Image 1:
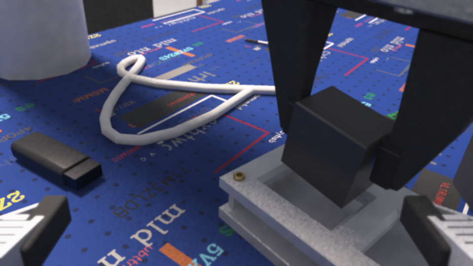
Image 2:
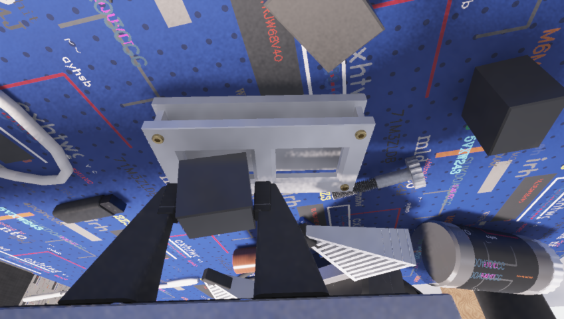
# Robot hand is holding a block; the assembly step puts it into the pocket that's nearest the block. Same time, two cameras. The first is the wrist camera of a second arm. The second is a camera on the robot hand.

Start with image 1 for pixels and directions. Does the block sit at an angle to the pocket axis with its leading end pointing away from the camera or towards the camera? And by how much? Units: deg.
6° away
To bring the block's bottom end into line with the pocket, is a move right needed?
no
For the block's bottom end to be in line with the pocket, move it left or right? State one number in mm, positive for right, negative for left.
-3.0
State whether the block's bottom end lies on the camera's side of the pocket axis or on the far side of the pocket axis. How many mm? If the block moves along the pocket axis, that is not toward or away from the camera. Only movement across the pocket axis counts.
4.6 mm to the far side
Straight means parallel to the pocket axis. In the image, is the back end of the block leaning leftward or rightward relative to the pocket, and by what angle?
Rightward, 6°
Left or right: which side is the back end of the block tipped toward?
Right
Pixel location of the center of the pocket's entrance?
(315, 187)
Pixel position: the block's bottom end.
(326, 173)
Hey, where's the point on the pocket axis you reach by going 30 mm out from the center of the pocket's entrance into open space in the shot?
(328, 120)
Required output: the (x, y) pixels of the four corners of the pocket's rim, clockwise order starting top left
(262, 179), (302, 157), (370, 196), (331, 226)
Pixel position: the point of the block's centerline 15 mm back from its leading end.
(336, 144)
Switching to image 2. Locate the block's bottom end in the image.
(216, 168)
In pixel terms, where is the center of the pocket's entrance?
(219, 168)
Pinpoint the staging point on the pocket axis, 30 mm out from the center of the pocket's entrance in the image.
(211, 223)
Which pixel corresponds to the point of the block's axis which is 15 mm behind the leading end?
(217, 195)
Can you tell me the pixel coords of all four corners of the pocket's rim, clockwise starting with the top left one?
(180, 153), (250, 152), (254, 181), (192, 183)
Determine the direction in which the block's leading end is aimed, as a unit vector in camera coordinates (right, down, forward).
[-0.17, -0.78, 0.61]
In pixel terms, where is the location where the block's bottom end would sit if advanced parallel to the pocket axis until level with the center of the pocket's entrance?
(218, 161)
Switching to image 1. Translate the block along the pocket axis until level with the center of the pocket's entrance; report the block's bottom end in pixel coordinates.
(324, 182)
